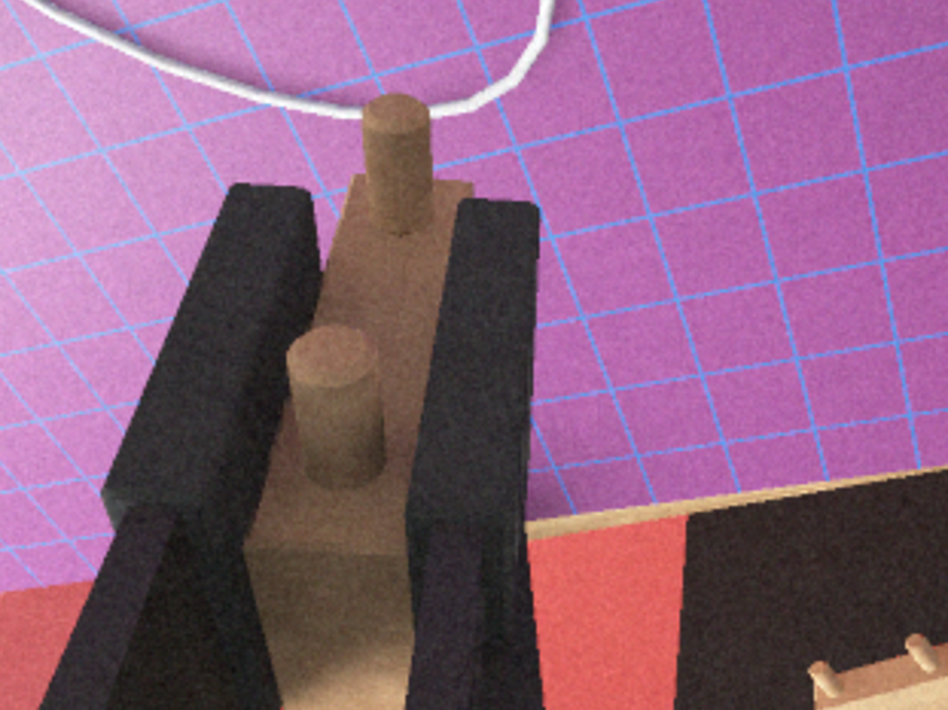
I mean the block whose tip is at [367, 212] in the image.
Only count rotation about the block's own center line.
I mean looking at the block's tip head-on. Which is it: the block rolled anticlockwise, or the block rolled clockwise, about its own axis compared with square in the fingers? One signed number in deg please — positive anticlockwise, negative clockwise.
0
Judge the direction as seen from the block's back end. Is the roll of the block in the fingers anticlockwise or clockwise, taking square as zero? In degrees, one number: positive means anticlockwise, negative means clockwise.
0
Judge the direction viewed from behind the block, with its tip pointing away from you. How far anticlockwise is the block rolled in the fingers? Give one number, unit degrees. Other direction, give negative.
0
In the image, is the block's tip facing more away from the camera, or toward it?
Toward
